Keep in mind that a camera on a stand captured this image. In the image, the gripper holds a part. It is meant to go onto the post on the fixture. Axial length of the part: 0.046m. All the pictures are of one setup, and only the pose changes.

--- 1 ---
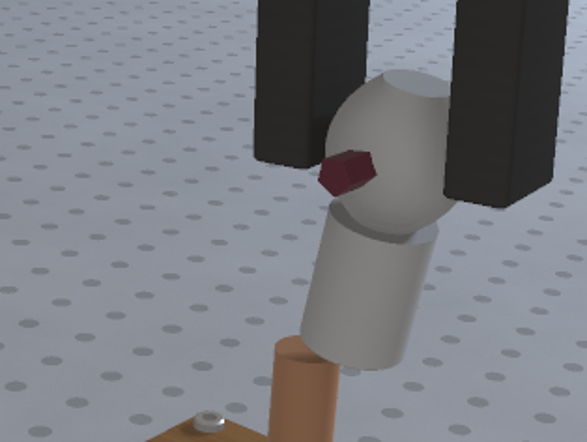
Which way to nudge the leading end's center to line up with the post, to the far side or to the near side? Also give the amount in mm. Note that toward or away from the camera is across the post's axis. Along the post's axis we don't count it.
far side, 4 mm
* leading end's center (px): [352, 342]
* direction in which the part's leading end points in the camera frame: [-0.20, 0.89, 0.41]
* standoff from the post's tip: 4 mm

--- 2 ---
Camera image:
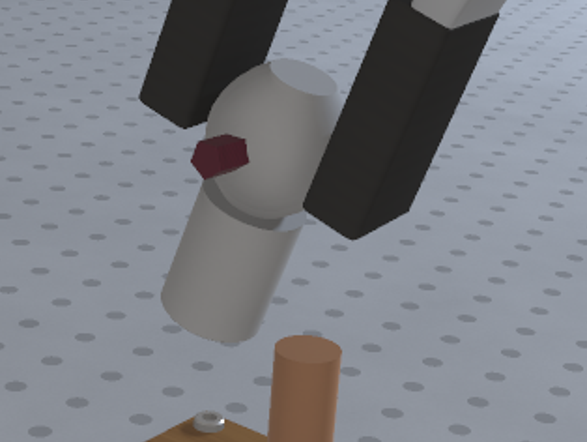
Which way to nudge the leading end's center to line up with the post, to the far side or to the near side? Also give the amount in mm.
near side, 4 mm
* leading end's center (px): [210, 310]
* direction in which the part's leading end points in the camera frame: [-0.34, 0.82, 0.47]
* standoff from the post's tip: 4 mm

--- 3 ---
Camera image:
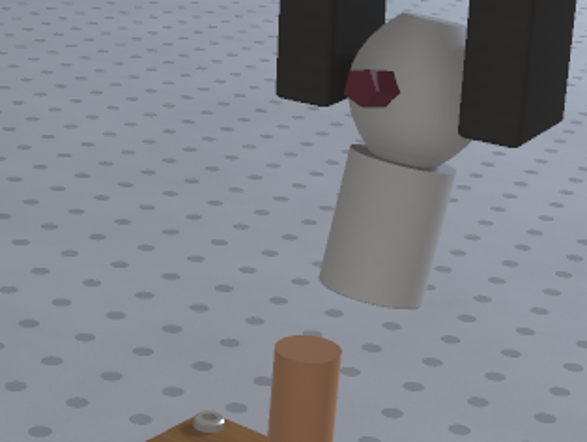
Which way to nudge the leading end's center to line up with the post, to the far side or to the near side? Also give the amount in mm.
near side, 2 mm
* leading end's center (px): [370, 291]
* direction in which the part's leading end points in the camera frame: [-0.22, 0.96, 0.19]
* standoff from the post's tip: 11 mm

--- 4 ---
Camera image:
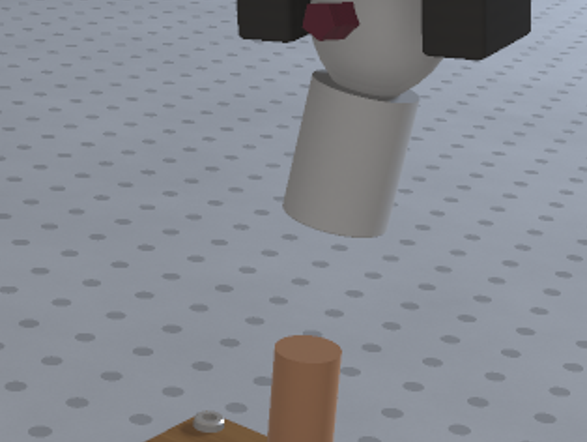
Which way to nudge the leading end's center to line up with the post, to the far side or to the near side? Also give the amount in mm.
near side, 4 mm
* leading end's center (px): [334, 218]
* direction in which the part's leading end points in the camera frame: [-0.21, 0.93, 0.30]
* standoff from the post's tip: 22 mm

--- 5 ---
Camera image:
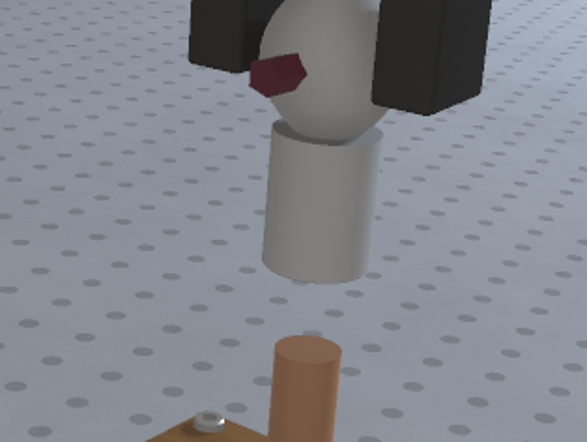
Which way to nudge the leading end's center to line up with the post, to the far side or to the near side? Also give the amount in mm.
0 mm
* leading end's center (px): [315, 264]
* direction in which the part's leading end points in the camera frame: [-0.07, 0.94, 0.32]
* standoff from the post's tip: 15 mm
